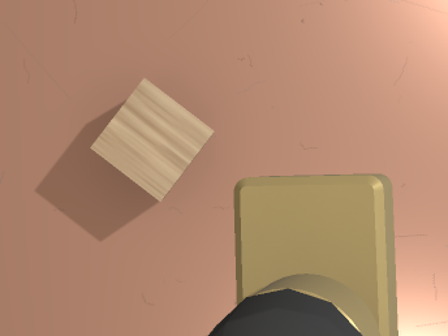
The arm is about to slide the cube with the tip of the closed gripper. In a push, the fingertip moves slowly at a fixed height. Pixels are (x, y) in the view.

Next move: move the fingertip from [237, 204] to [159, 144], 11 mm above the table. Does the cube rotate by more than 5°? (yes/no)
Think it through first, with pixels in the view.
In the view, it goes mostly left.
The center of mass is at [154, 141].
The push's line passes through the center of mass.
Pushing left, through the center of mass, slides it with almost no turn.
Answer: no
